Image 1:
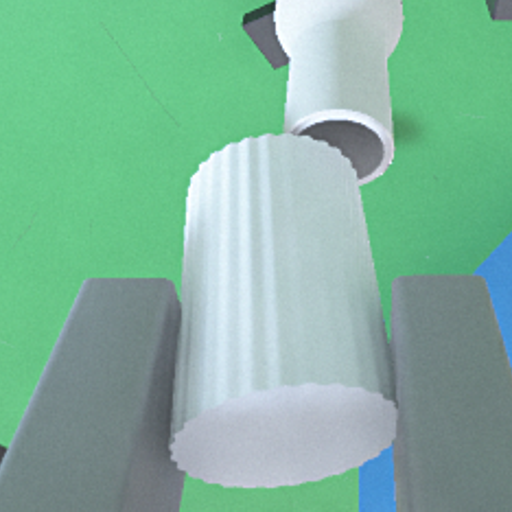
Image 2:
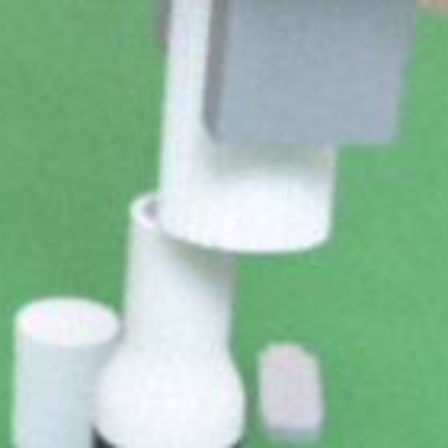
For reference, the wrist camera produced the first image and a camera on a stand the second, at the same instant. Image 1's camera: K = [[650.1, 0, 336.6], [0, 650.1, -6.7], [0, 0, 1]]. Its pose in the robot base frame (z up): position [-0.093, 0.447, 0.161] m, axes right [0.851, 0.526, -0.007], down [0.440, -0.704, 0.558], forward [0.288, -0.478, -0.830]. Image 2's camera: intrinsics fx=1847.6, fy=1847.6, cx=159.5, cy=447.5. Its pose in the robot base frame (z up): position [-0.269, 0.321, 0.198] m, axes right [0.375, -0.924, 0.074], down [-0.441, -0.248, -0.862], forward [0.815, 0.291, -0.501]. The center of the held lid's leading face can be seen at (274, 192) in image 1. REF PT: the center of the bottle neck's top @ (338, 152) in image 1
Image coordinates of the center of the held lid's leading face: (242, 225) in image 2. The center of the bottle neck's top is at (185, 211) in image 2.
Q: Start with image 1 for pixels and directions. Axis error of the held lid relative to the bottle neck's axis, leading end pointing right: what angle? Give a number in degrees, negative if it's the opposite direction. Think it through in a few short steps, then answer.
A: Leading end at (274, 192)
20 mm back along its center line: (283, 353)
If it were straight, that would be at (257, 353)
The difference has a component of 26.8 px right
At about 9.92 px/mm, that's 26.8 / 9.92 = 2.7 mm
Its tail end leans asin(2.7 / 20) = 8° that way, so its leading end points left
Final answer: -8
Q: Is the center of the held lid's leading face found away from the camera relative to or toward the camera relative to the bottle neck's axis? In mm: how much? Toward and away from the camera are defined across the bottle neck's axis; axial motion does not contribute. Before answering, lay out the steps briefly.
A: Image 1: leading end at (274, 192), bottle neck at (338, 152)
Image 2: leading end at (242, 225), bottle neck at (185, 211)
Let g be the gap along the axis, d the offset away from image 1's camera, and s the offset to the right in image 1
s ≈ -7.6 mm
In image 1 it looks 5.0 mm out along the axis: 0.74 g + 0.67 d + 0.04 s = 5.0
In image 2 it looks 7.2 mm across the axis (right is positive): 0.99 d - 0.15 s = 7.2
Solving: g = 1.6 mm, d = 6.1 mm
Final answer: 6.1 mm away
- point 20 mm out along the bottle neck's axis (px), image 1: (336, 307)
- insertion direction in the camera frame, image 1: [0.01, -0.56, 0.83]
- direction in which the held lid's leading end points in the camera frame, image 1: [-0.13, -0.57, 0.81]
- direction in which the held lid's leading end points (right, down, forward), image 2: [-0.07, 0.92, 0.38]
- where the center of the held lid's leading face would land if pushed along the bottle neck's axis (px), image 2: (241, 237)
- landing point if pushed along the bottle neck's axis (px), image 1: (275, 182)
